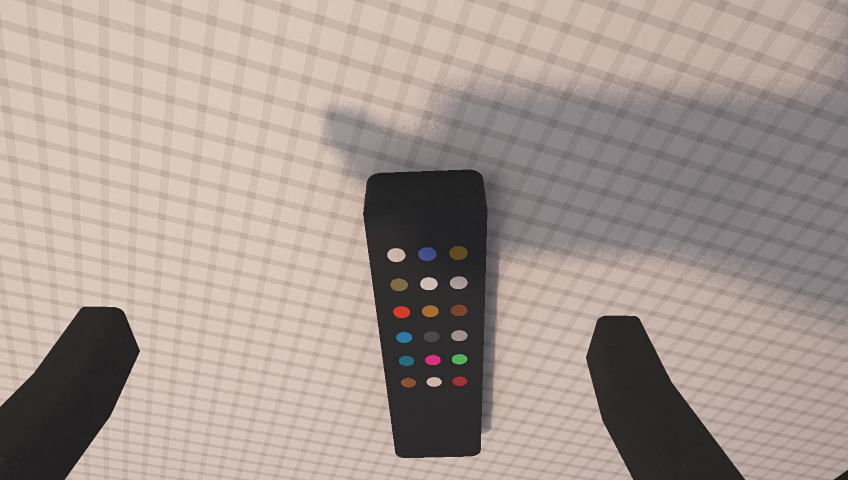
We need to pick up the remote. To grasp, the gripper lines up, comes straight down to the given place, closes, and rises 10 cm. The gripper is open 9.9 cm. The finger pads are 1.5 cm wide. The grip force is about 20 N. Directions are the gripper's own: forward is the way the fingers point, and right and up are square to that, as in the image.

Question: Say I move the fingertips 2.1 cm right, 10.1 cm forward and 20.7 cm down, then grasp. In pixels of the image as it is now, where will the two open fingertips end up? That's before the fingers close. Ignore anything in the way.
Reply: (338, 445) and (517, 448)

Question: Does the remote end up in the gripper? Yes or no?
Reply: No

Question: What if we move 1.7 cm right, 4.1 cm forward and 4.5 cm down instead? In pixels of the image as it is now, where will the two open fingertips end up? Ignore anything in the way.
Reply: (272, 328) and (588, 333)
